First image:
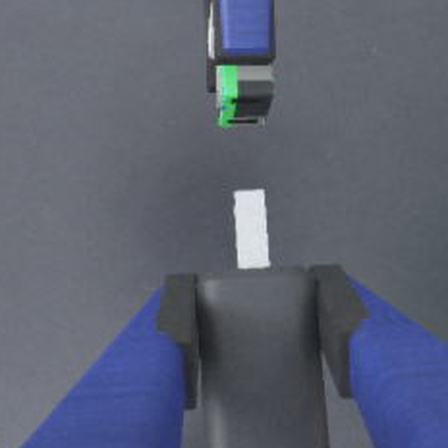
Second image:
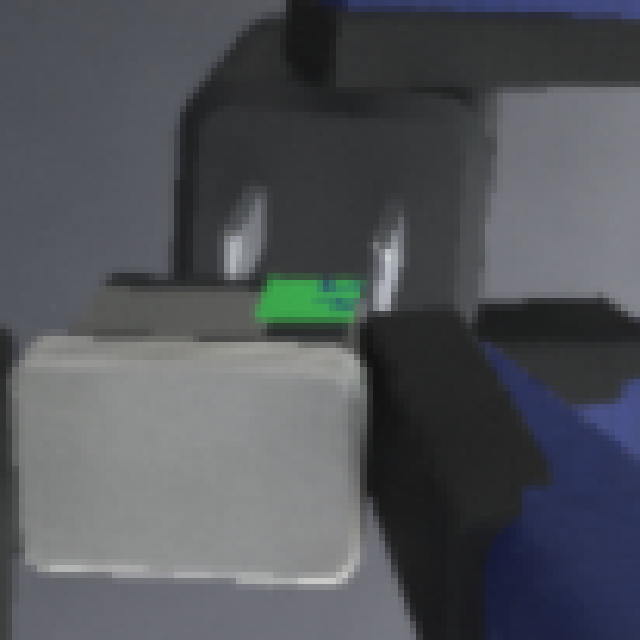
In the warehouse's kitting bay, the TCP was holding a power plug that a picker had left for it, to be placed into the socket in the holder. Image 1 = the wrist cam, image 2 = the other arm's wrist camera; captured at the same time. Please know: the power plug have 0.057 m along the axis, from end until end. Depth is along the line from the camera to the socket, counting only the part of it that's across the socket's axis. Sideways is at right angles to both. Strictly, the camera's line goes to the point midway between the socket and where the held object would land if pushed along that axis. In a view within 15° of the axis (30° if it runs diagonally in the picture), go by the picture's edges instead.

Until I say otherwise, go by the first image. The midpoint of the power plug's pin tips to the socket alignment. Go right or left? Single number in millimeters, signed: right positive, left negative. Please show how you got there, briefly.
Tip at [248, 197], socket at [245, 111]
Gap along the axis ≈ 21.8 mm
Pushed straight in, it lands at [242, 108]
Its miss has a component of 2.6 px left
Scale that way ≈ 4.23 px/mm
Offset = 2.6 / 4.23 = 0.6 mm
So: 0.6
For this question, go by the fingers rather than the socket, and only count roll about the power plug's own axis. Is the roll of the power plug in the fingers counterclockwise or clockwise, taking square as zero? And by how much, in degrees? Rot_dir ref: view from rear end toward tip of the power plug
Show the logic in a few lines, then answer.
Across its tip, its midline runs from [234, 198] to [262, 197]
Square in the fingers, that would run from [234, 198] to [262, 197]
So it's rolled about 0°
So: 0°
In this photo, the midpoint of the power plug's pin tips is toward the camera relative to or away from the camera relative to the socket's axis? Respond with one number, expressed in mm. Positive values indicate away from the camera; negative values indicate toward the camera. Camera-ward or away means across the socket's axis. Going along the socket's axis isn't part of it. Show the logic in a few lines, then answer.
The first image: tip at [248, 197], socket at [245, 111]
The second image: tip at [302, 277], socket at [237, 350]
Let g be the gap along the axis, d the offset away from the first image's camera, and s the offset to the right in the first image
s ≈ -0.6 mm
In the first image it looks 19.4 mm out along the axis: 0.93 g + 0.38 d = 19.4
In the second image it looks 2.3 mm across the axis (right is positive): -0.95 d - 0.31 s = 2.3
Solving: g = 21.8 mm, d = -2.2 mm
So: -2.2
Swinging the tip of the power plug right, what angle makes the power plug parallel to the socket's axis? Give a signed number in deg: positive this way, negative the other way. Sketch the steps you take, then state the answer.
Tip at [248, 197]
50 mm back along its center line: [263, 428]
If it were straight, that would be at [264, 428]
The difference has a component of 0.1 px left
At about 4.78 px/mm, that's 0.1 / 4.78 = 0.0 mm
Its rear end leans asin(0.0 / 50) = 0° that way
So: 0
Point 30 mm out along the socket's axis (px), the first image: [253, 234]
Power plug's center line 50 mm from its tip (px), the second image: [358, 141]
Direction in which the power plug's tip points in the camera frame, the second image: [-0.17, 0.21, -0.96]
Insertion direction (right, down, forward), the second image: [-0.17, 0.21, -0.96]
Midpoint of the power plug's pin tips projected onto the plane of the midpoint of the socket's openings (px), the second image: [267, 362]
